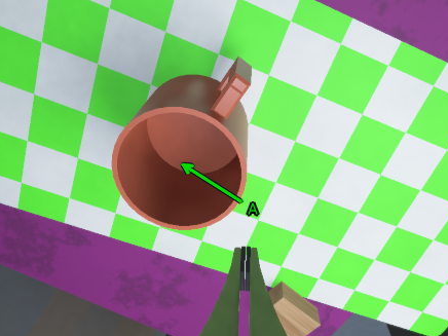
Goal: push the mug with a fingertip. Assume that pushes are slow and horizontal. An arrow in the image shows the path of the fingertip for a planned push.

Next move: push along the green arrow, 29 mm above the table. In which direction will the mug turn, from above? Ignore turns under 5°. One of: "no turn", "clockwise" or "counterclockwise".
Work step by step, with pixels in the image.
The push goes from [240, 201] to [183, 164].
In the image, it goes mostly left.
The center of mass is at [194, 138]. Projected to the push's height, it's at [196, 133].
The push's line passes below the center of mass.
Pushing left, below the center of mass, turns it clockwise.
Answer: clockwise
